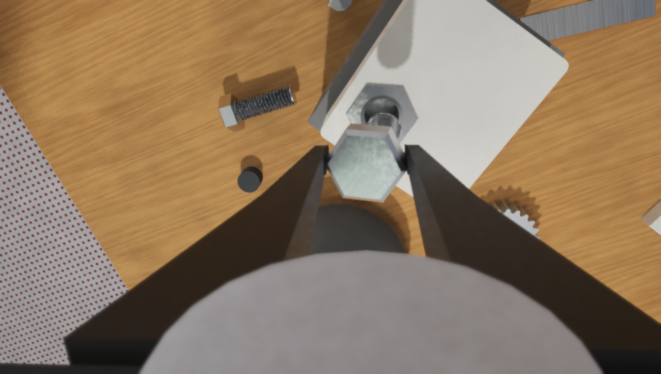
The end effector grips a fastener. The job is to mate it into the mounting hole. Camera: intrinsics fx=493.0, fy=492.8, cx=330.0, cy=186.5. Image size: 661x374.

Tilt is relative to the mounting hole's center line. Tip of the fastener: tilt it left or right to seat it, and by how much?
Left by 9°

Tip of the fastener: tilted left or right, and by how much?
Right by 9°

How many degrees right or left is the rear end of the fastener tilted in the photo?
9° left.
